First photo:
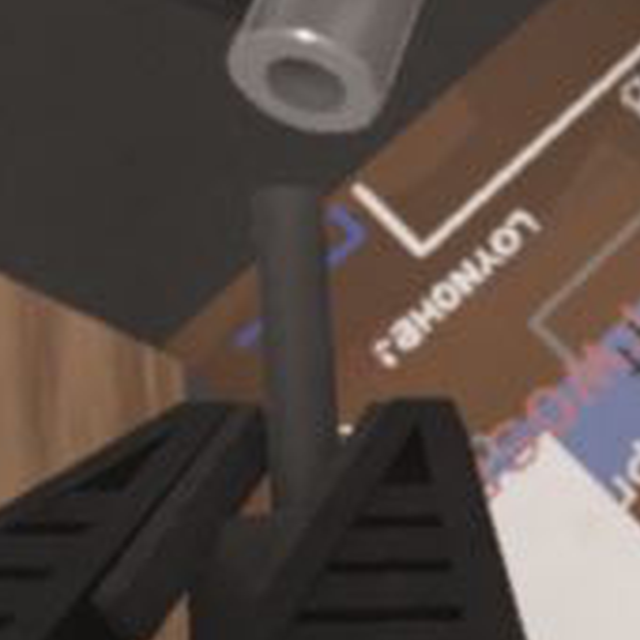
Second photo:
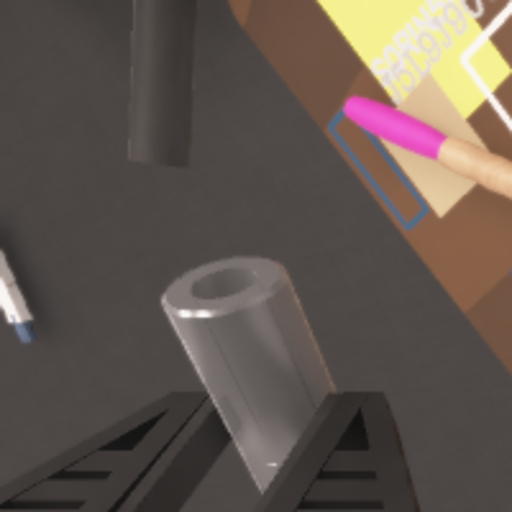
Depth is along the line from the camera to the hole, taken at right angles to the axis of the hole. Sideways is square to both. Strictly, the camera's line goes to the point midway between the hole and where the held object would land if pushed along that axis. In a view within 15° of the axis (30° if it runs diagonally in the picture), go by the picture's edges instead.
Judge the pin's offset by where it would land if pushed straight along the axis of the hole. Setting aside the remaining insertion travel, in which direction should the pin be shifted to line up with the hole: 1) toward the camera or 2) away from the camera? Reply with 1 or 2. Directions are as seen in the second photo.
1

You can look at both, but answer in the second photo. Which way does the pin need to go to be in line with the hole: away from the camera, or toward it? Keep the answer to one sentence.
It needs to go toward the camera.

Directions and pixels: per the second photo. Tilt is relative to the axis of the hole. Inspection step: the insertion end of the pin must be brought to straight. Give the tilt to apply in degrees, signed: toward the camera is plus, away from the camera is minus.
-17°

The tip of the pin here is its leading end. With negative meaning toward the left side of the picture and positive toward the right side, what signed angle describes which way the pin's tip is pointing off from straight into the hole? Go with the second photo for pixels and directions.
-24°
